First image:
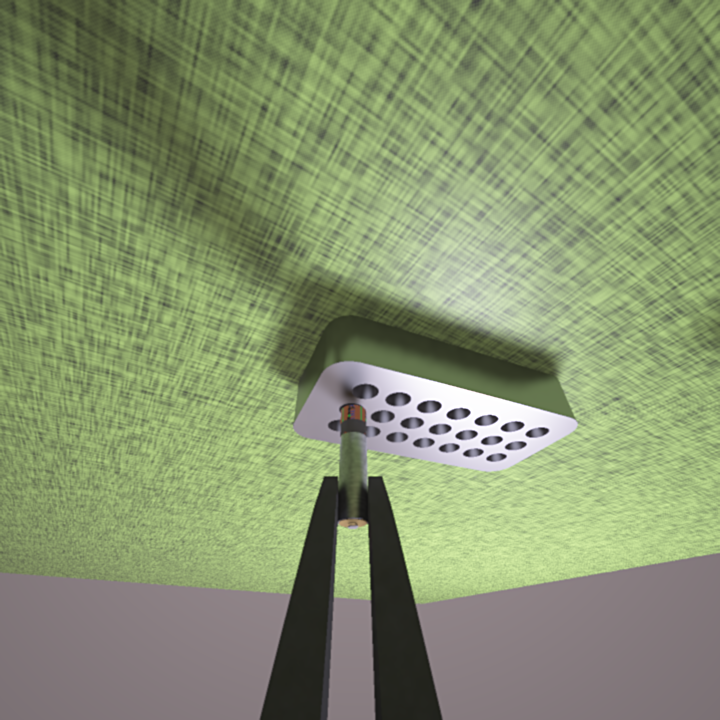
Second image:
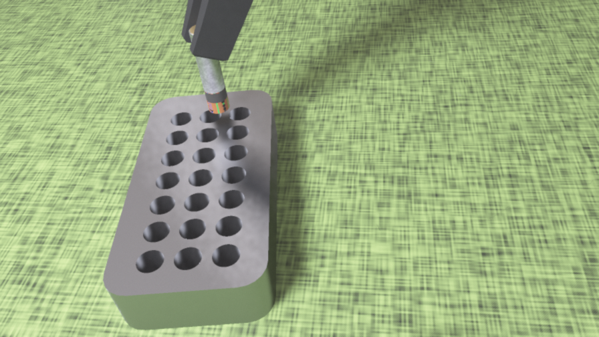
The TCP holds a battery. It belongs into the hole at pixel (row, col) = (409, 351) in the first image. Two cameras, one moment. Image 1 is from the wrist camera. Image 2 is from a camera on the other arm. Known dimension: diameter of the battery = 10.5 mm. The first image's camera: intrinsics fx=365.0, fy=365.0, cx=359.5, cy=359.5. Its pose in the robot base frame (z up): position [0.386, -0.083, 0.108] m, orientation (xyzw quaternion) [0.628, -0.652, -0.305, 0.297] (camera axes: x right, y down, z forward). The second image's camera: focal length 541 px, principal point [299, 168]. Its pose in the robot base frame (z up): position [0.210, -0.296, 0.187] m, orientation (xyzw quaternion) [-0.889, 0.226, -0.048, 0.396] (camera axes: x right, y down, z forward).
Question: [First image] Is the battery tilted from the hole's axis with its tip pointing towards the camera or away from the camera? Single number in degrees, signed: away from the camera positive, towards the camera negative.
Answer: 0.0
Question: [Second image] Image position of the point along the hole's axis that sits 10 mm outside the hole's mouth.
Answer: [206, 100]
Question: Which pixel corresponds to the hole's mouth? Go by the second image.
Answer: [210, 116]
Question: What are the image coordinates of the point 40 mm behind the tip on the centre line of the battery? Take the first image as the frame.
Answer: [352, 511]
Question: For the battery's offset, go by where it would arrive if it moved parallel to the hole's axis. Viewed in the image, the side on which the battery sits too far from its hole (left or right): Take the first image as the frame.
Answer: Right
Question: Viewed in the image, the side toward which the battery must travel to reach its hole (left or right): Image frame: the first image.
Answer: Left
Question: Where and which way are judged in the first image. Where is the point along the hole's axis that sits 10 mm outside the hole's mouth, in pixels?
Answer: [351, 430]
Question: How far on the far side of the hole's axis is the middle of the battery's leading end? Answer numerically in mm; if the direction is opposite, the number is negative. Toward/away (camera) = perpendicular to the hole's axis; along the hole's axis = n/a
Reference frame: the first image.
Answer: -5
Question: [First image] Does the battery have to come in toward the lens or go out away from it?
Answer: out
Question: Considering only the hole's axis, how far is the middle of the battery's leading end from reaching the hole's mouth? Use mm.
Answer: 4 mm
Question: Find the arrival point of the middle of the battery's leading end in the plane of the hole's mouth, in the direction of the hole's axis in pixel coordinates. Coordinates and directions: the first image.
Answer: [353, 403]
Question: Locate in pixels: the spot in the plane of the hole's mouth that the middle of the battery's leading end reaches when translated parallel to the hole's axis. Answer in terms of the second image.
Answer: [220, 113]
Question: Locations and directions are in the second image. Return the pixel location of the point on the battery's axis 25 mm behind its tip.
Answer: [209, 65]
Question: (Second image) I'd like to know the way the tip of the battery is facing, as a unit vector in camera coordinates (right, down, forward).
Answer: [0.09, 0.72, 0.68]
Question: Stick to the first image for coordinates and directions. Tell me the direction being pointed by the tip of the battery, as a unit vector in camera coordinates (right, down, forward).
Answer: [0.00, -0.77, 0.64]
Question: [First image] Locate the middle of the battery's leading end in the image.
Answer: [353, 411]
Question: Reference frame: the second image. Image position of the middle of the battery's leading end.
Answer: [219, 107]
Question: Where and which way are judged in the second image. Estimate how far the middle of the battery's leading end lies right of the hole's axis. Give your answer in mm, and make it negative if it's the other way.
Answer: 5
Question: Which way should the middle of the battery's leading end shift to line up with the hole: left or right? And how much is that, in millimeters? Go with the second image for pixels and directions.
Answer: left, 5 mm
